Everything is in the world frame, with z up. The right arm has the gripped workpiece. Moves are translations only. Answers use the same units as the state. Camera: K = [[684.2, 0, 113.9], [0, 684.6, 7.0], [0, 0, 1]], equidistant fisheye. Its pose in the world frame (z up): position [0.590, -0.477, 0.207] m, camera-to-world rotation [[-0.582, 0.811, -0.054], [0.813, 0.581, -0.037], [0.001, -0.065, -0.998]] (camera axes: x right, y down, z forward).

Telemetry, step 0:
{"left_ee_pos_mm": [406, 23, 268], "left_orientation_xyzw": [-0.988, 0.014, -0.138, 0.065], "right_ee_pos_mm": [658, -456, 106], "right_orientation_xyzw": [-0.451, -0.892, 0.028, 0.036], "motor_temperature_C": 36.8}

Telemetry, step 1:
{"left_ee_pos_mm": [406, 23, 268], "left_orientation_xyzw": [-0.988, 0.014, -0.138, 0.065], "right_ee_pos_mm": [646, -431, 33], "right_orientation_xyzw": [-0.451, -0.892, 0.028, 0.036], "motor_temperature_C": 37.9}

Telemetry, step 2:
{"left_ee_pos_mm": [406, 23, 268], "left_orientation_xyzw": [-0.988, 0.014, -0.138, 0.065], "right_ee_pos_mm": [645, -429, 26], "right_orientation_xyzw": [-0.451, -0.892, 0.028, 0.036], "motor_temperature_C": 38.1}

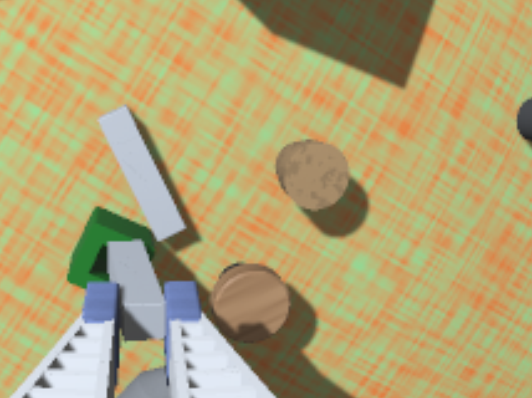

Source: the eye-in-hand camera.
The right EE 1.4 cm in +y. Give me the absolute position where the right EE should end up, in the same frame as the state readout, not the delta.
[645, -415, 26]

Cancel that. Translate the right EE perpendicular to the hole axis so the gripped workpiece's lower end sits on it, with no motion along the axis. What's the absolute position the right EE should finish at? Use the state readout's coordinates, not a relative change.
[651, -430, 26]
